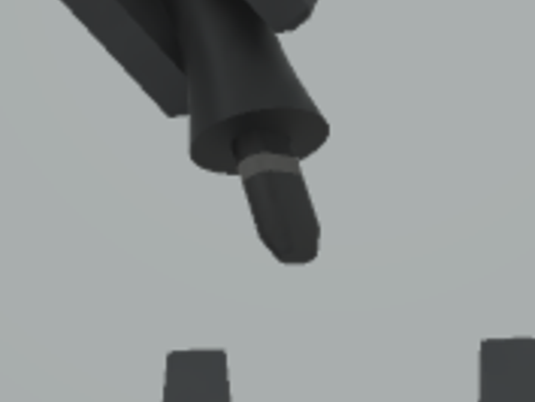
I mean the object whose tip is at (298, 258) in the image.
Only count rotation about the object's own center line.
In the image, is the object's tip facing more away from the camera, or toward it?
toward
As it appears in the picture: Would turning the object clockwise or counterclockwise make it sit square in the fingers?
clockwise
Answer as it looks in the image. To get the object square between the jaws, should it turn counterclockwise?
no
